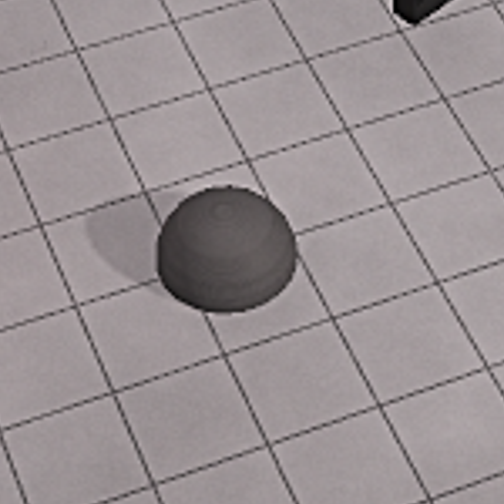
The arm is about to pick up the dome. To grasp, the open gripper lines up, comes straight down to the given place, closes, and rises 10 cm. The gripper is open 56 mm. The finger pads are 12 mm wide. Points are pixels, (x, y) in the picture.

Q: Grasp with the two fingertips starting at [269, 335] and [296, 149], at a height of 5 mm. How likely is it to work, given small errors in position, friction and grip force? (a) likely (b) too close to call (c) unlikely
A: b
